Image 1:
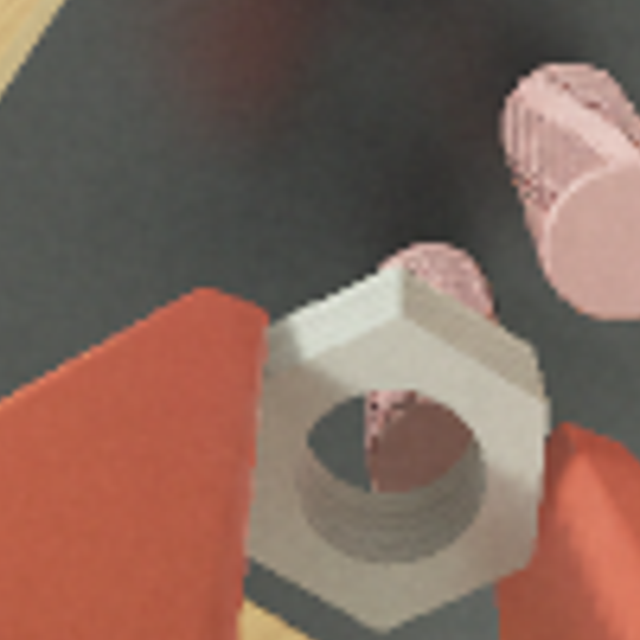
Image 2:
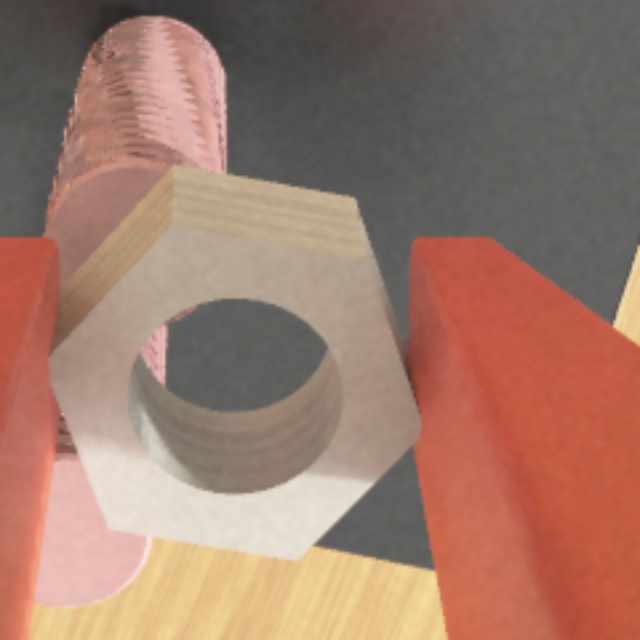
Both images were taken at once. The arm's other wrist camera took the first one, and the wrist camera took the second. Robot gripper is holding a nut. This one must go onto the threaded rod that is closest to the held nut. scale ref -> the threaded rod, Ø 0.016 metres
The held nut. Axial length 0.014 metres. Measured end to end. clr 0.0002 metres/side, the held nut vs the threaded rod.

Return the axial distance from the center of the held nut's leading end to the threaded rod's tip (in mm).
4.3 mm
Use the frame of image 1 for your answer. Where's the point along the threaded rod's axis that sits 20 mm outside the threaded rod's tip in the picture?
[459, 571]
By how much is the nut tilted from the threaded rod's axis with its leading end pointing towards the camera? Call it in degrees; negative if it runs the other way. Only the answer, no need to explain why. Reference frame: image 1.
0
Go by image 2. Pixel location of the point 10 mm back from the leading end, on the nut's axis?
[234, 376]
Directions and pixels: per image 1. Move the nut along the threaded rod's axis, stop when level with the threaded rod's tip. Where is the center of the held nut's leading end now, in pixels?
[388, 395]
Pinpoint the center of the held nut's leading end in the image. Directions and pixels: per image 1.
[388, 413]
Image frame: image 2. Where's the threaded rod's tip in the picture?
[134, 248]
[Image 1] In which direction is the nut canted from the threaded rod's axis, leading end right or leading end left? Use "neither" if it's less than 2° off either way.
neither
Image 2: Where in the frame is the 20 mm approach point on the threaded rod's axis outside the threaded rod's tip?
[123, 351]
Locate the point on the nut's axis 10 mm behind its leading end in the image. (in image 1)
[390, 460]
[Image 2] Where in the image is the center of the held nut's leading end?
[233, 322]
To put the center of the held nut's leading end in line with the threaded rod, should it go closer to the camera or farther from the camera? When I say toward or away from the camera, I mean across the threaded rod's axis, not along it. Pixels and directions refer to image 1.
Farther
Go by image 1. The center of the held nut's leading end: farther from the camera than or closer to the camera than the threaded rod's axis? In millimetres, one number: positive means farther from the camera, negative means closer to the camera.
-8.1
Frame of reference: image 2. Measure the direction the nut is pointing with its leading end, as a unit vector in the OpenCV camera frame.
[-0.01, -0.28, 0.96]
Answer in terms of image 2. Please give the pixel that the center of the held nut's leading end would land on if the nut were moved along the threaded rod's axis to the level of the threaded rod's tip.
[233, 301]
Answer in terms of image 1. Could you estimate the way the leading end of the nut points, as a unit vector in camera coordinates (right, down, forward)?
[-0.01, -0.28, 0.96]
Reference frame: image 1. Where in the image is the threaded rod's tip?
[448, 468]
